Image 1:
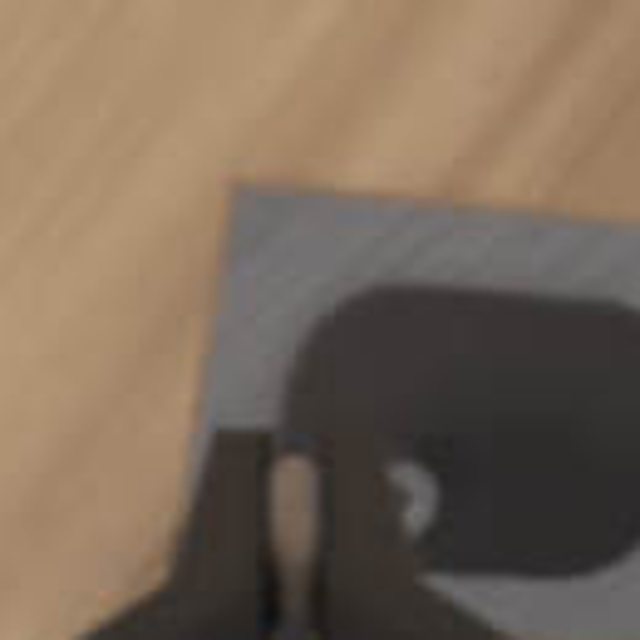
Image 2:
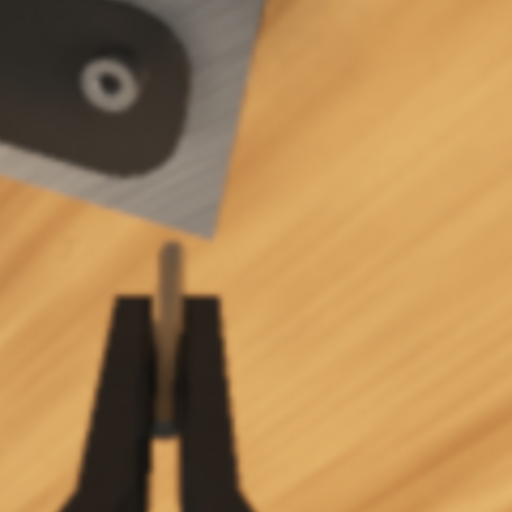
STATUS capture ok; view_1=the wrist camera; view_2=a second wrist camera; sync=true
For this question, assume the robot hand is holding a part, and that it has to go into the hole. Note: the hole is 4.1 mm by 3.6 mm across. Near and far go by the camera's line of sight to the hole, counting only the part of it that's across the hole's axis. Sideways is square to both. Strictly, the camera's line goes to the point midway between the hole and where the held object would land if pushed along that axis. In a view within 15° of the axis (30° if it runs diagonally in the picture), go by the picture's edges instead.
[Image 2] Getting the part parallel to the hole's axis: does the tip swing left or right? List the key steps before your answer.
Tip at (172, 248)
30 mm back along its center line: (164, 414)
If it were straight, that would be at (96, 399)
The difference has a component of 65.5 px right
At about 8.61 px/mm, that's 65.5 / 8.61 = 7.6 mm
Its rear end leans asin(7.6 / 30) = 15° that way, so its tip points left
Final answer: right

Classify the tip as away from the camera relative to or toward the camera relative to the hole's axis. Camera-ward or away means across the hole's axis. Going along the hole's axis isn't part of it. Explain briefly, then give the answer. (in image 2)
Image 2: tip at (172, 248), hole at (108, 85)
Image 1: tip at (295, 473), hole at (396, 503)
Let g be the gap along the axis, d the offset away from image 2's camera, and s the offset to the right in image 2
s ≈ 20.0 mm
In image 2 it looks 13.0 mm out along the axis: 0.58 g + 0.81 d - 0.08 s = 13.0
In image 1 it looks -7.5 mm out along the axis: 0.5 g - 0.4 d - 0.77 s = -7.5
Solving: g = 19.2 mm, d = 4.3 mm
Final answer: away

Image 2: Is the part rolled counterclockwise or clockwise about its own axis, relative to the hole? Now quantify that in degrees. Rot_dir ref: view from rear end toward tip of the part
Hard to tell from this view: probably between 13° clockwise and 22° counterclockwise. A closer look or another angle would help.
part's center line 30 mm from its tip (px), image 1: (295, 618)
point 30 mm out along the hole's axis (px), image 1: (501, 638)
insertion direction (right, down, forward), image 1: [-0.27, -0.33, 0.91]
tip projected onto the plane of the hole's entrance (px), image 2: (209, 174)
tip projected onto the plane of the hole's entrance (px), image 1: (242, 396)
